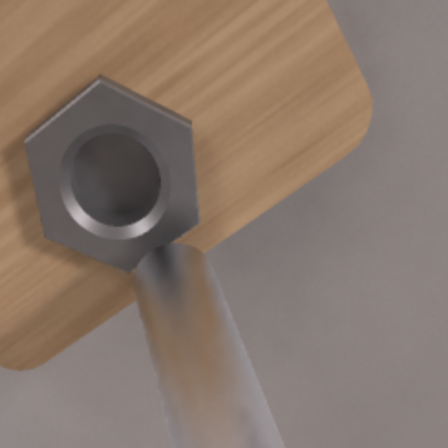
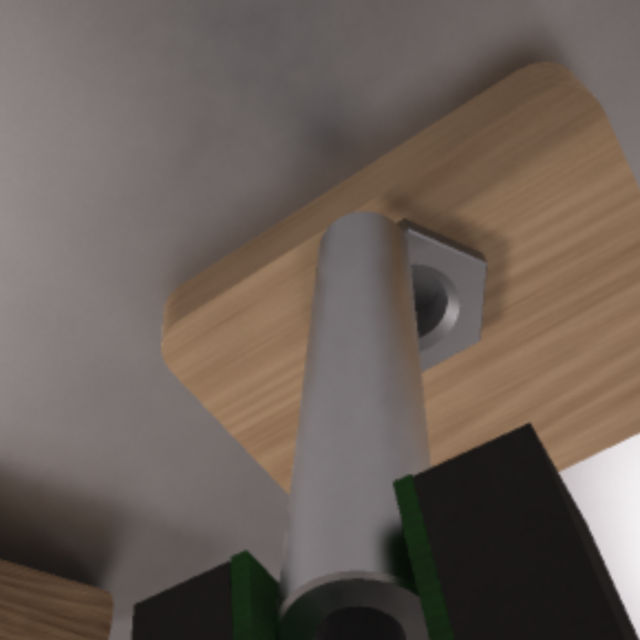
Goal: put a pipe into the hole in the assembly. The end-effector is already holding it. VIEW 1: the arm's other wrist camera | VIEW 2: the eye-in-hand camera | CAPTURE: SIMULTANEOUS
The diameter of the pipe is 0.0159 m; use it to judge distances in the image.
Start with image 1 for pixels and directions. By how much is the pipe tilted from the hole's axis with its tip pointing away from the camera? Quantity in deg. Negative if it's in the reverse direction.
-5.6
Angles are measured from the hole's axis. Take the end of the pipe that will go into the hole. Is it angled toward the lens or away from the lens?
Toward the lens
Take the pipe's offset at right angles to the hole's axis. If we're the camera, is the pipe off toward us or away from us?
away from us
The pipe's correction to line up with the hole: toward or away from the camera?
Toward
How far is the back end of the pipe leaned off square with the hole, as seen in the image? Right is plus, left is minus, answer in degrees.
8.8°
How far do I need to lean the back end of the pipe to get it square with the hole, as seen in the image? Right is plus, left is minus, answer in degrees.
-8.8°
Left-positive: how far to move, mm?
12 mm
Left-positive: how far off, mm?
-12 mm
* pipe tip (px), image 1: (173, 281)
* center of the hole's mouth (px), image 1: (115, 184)
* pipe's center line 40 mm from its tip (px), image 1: (215, 411)
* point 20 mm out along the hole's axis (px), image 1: (110, 223)
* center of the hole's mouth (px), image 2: (406, 311)
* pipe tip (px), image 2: (363, 255)
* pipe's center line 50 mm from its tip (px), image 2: (362, 407)
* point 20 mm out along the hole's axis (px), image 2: (425, 373)
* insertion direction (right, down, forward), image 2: [-0.06, -0.62, 0.78]
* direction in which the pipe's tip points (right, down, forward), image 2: [0.09, -0.53, 0.84]
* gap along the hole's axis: 7 mm
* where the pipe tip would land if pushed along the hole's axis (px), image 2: (358, 236)
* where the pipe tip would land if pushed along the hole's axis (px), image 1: (173, 267)
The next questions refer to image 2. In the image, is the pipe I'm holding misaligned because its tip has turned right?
Yes
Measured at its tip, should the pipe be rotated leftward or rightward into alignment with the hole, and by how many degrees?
Leftward, 5.8°
